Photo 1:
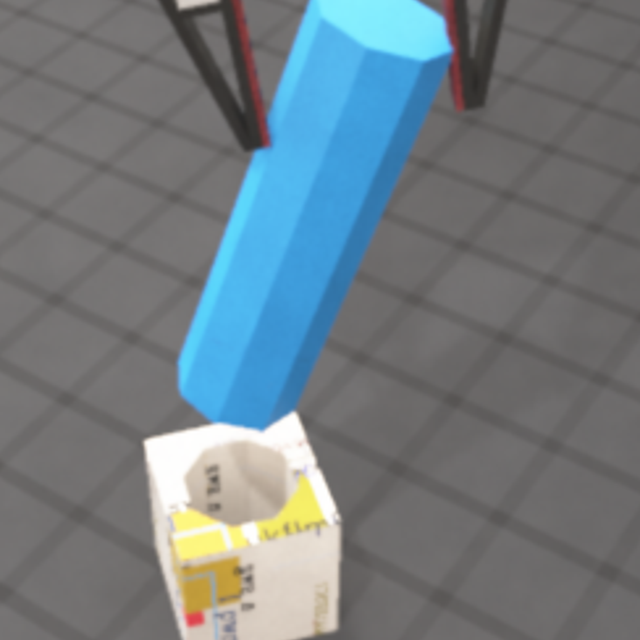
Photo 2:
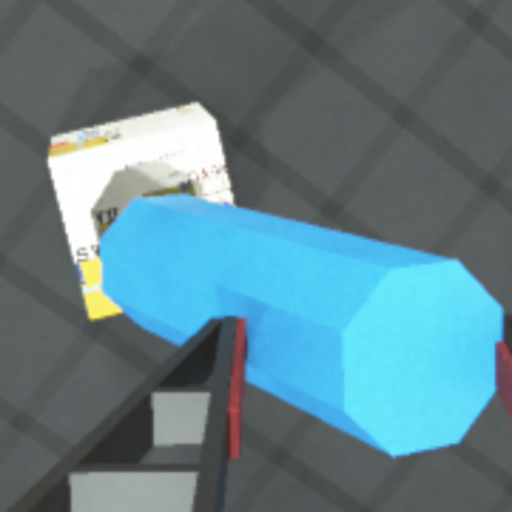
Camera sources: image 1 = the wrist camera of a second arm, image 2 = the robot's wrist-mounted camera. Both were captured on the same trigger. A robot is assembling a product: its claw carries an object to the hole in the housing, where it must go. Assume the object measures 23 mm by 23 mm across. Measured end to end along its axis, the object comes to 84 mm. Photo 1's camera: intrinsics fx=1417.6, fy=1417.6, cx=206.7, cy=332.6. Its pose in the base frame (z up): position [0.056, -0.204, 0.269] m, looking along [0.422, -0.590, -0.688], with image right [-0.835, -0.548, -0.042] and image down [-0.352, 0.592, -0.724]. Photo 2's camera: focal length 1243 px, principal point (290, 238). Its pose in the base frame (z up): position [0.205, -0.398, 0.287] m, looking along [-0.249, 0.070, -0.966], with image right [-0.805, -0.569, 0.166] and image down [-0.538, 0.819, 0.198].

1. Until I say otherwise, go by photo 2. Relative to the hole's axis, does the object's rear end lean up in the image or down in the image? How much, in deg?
up, 3°
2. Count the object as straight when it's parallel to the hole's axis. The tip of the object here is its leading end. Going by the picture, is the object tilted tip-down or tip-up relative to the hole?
tip-down
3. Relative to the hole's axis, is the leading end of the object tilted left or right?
left
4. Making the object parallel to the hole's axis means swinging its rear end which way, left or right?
left
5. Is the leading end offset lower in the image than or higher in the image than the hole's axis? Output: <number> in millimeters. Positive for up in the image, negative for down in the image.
-1
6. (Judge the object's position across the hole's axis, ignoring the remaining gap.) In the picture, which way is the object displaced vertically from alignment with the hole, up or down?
Down
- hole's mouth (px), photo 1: (239, 481)
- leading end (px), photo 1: (235, 387)
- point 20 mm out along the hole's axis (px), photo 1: (237, 416)
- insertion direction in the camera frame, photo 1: [0.04, 0.72, 0.69]
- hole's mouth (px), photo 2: (152, 220)
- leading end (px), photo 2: (161, 259)
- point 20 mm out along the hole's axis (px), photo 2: (158, 240)
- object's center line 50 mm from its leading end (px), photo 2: (293, 308)
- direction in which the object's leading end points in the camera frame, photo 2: [-0.47, -0.13, 0.87]
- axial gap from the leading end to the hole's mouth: 30 mm
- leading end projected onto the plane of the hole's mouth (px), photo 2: (151, 227)
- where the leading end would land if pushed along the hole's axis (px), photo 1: (239, 486)
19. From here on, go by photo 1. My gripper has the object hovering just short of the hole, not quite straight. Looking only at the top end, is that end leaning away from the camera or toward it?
Away from the camera.
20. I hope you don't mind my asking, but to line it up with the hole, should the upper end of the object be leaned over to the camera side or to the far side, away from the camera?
Camera side
